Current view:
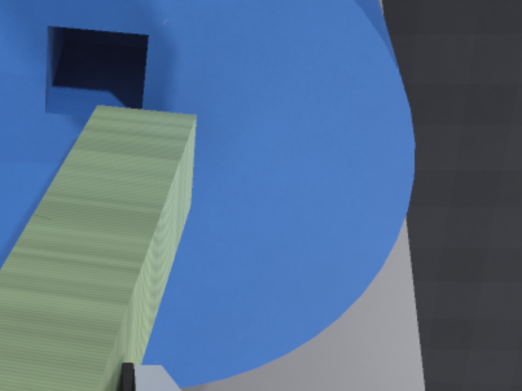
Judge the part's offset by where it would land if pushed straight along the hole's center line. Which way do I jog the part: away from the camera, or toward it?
toward

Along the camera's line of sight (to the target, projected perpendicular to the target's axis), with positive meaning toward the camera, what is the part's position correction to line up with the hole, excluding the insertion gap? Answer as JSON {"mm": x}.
{"mm": 11}

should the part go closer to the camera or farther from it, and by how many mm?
closer to the camera, 11 mm

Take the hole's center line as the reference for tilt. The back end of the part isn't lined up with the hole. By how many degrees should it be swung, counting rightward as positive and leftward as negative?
+8°

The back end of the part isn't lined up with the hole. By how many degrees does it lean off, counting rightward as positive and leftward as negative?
-8°

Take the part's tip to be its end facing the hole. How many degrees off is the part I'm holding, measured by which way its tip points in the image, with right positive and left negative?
8°

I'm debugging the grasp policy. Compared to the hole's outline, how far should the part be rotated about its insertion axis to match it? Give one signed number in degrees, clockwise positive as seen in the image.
3°

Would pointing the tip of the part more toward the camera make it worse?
No

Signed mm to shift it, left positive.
12 mm

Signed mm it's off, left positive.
-12 mm

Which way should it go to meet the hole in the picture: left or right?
Left
